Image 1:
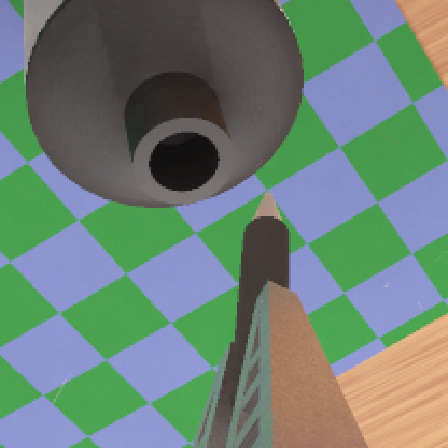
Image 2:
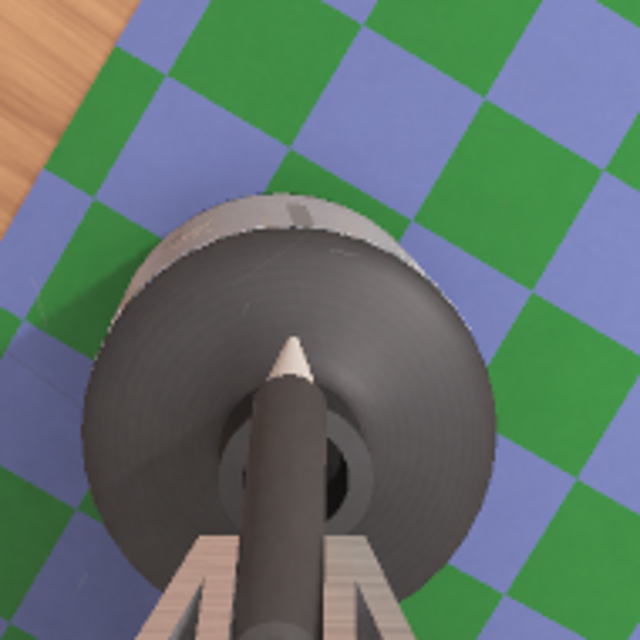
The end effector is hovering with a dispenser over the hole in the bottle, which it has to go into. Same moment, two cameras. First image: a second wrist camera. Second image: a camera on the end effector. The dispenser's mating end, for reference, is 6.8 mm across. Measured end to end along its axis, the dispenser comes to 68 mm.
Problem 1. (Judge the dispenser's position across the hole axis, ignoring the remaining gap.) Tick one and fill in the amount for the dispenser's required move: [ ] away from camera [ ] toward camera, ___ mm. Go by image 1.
Toward camera, 11 mm
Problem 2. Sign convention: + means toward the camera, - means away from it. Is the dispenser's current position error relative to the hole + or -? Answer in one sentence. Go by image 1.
The error is -.
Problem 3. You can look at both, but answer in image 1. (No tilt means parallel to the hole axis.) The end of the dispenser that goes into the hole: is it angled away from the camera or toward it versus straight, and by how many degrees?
Away from the camera, 13°
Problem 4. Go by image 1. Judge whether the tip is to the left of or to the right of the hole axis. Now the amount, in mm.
13 mm right
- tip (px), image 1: (268, 195)
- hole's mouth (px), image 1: (184, 162)
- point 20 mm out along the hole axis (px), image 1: (200, 225)
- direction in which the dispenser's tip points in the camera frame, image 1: [0.00, -0.33, 0.94]
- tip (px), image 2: (292, 342)
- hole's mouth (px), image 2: (296, 479)
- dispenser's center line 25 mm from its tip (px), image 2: (287, 438)
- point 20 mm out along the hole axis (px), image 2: (301, 519)
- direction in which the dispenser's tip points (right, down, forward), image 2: [0.00, -0.33, 0.94]
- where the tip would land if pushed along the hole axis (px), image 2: (292, 339)
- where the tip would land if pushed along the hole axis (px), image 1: (266, 189)
